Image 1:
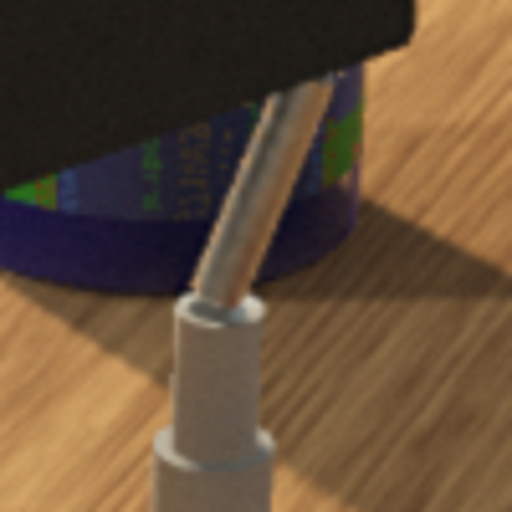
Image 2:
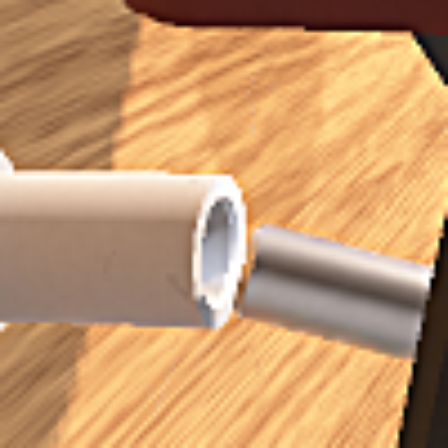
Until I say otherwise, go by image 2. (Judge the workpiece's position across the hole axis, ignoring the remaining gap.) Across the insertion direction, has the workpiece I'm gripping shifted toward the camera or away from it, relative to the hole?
It has shifted toward the camera.
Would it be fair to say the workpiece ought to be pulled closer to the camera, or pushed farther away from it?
pushed
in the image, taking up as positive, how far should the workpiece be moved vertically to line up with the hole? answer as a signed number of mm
+1.0 mm
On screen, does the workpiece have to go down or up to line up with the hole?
Up
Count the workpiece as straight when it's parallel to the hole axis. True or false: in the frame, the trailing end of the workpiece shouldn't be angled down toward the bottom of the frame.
True
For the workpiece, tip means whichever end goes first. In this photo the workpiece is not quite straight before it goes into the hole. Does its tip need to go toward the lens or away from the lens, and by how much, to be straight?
Away from the lens, 17°
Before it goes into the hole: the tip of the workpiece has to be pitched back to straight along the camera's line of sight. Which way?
Away from the lens
